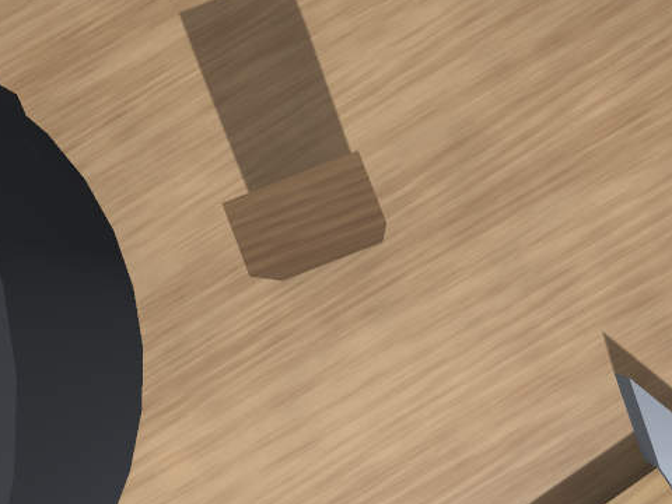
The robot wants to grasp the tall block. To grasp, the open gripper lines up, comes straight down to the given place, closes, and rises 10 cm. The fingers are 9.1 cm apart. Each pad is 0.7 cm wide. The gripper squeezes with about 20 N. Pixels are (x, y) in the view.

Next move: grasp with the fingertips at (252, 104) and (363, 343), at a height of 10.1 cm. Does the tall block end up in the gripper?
Yes
